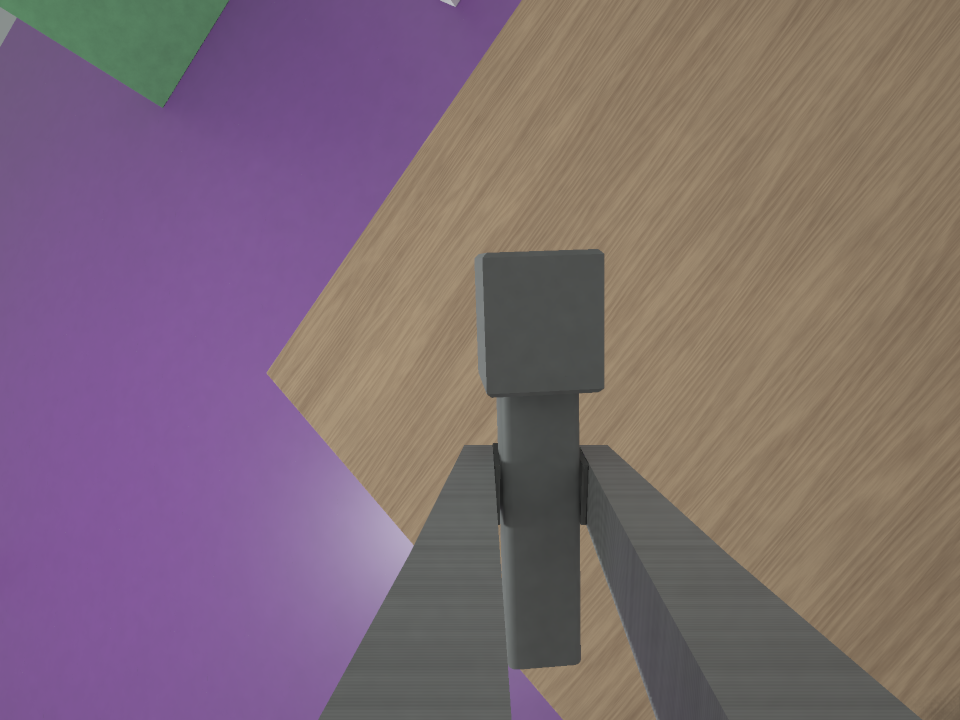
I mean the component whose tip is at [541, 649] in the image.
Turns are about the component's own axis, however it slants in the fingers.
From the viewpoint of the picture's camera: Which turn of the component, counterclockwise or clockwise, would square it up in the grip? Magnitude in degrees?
4° clockwise
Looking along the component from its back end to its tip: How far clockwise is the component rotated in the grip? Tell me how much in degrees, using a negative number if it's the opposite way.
-4
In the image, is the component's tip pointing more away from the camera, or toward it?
away
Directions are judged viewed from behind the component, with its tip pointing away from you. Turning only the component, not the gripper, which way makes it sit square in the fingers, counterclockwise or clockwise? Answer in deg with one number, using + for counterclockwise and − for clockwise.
-4
